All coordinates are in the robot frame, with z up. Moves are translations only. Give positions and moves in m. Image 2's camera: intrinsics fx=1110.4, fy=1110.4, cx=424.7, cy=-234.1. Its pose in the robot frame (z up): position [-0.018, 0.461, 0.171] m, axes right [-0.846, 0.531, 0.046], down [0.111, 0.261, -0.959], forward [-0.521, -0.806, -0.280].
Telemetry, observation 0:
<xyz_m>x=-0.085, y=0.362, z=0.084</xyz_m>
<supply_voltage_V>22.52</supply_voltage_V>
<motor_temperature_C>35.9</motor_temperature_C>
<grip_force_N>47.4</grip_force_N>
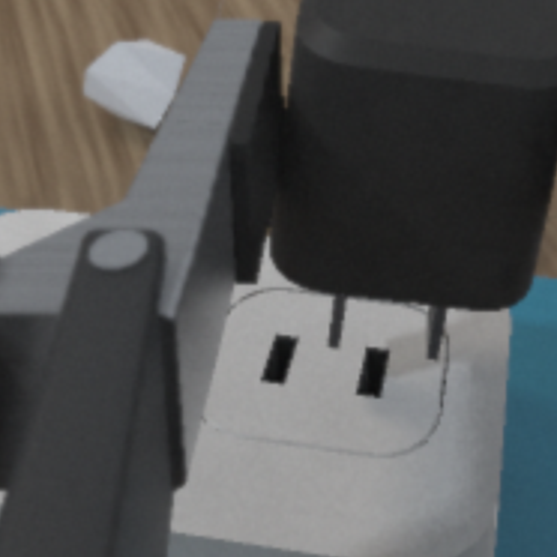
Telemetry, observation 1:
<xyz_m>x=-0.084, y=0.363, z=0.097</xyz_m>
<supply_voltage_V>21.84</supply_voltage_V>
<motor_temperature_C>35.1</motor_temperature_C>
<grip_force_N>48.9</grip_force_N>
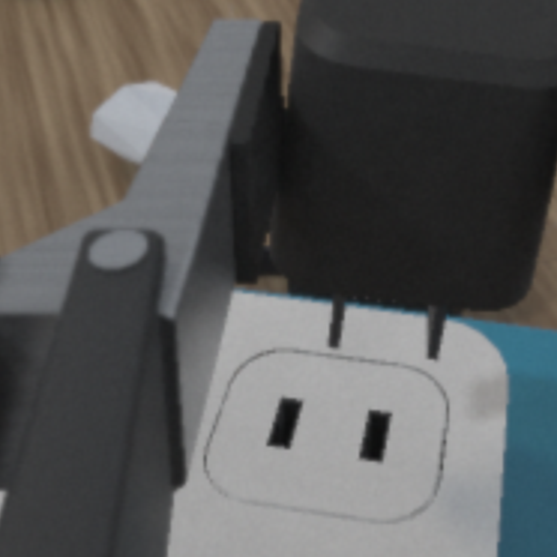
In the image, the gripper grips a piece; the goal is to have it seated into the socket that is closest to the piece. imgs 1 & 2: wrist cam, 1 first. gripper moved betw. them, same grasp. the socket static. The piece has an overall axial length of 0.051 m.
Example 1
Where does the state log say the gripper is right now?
x=-0.084, y=0.363, z=0.097
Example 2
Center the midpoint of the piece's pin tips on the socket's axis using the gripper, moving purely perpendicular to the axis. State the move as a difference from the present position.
x=0.004, y=-0.007, z=0.000
